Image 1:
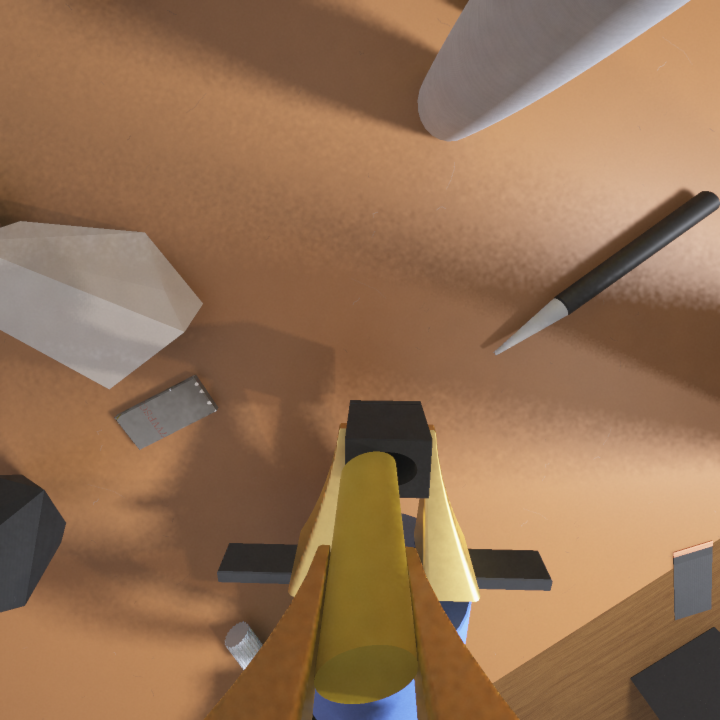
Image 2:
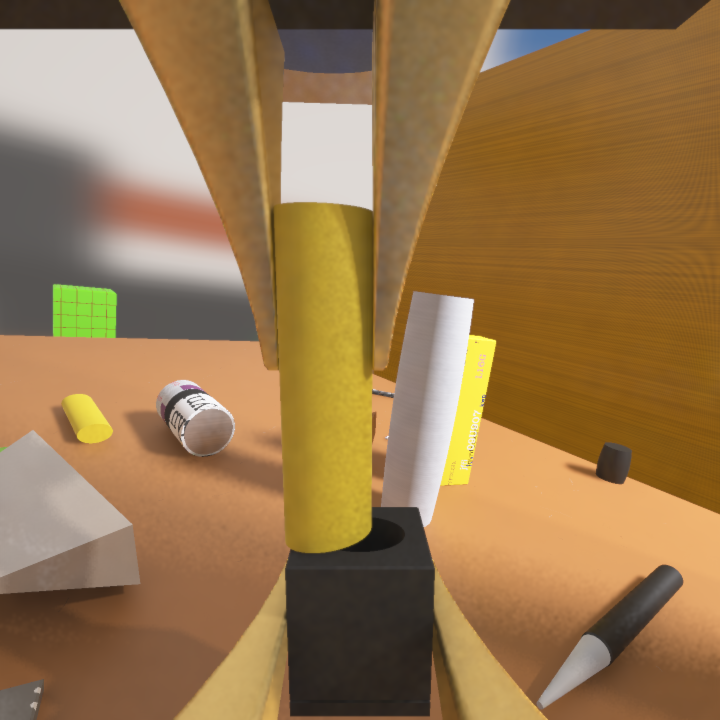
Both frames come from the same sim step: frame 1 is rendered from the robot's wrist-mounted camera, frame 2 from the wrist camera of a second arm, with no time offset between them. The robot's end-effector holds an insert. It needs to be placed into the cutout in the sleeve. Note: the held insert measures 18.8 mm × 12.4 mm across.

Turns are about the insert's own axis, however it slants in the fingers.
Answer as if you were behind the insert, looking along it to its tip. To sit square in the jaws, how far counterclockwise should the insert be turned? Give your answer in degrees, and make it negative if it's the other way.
-25
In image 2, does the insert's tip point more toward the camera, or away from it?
Away
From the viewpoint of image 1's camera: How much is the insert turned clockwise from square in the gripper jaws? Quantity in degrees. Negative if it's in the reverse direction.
-25
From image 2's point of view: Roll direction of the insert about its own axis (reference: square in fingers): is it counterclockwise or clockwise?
Counterclockwise
